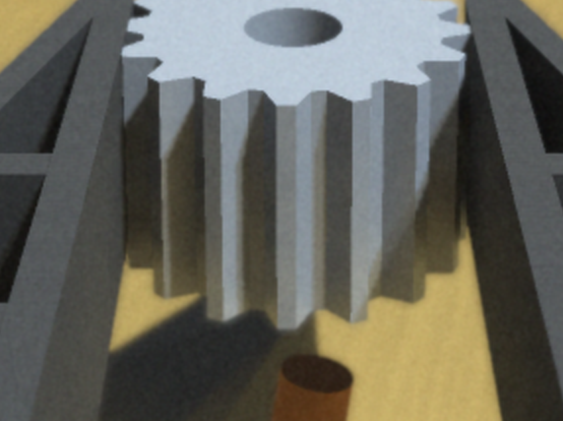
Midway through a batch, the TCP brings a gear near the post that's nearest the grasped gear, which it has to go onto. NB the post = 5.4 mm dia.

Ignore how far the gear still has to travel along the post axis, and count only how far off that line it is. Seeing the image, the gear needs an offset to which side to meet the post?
The right

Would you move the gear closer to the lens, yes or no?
Yes

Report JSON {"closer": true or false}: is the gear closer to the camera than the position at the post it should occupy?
{"closer": false}

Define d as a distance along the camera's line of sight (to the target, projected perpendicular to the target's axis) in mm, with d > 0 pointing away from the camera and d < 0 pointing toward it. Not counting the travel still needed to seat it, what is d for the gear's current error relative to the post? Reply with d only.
1.9

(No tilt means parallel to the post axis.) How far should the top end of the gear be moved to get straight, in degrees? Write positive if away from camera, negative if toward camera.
+5.8°

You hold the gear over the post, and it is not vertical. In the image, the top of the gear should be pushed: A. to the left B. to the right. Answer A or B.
B

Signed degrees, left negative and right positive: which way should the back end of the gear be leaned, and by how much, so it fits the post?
+8.4°
